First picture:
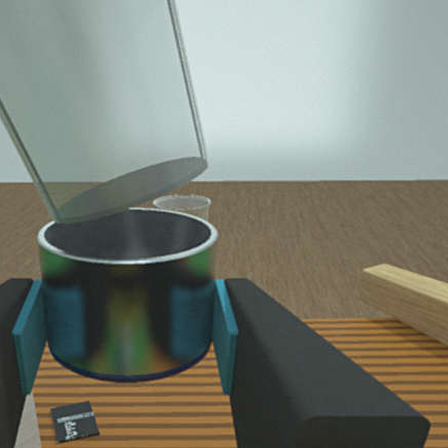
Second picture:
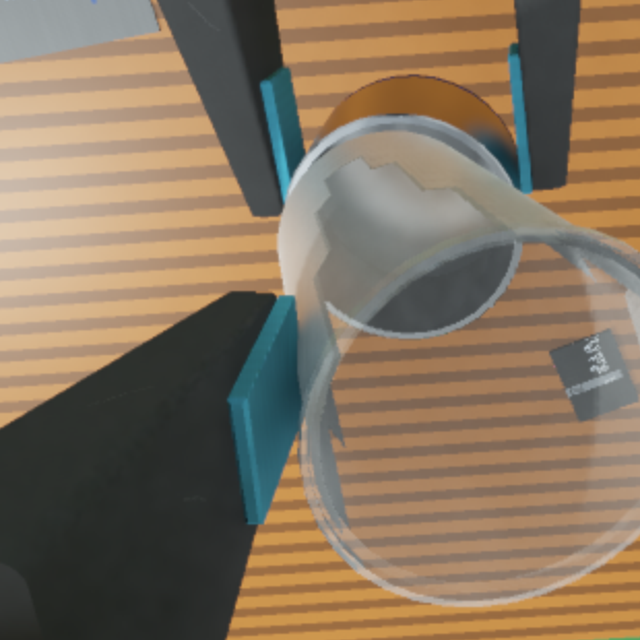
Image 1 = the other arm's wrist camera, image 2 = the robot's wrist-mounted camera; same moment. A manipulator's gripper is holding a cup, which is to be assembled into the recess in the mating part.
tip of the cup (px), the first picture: (130, 189)
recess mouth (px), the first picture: (128, 230)
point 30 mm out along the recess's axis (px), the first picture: (125, 104)
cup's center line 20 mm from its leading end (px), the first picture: (99, 105)
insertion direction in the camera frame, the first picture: [0.00, 0.90, 0.43]
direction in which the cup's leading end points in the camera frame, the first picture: [0.33, 0.86, 0.39]
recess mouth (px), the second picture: (403, 233)
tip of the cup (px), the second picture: (390, 241)
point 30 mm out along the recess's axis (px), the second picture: (385, 300)
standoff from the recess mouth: 11.1 mm
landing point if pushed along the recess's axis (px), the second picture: (396, 219)
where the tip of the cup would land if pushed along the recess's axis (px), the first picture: (130, 234)
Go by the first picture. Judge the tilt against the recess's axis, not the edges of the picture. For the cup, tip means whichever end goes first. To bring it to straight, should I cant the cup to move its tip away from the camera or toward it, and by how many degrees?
Tip away from the camera, 1.9°
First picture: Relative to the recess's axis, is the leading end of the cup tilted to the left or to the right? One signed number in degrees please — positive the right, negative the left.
+18.9
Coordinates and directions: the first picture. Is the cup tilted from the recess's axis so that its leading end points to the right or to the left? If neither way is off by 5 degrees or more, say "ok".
right
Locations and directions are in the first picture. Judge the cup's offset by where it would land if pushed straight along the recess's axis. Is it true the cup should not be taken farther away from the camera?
No
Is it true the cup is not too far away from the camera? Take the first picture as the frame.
Yes
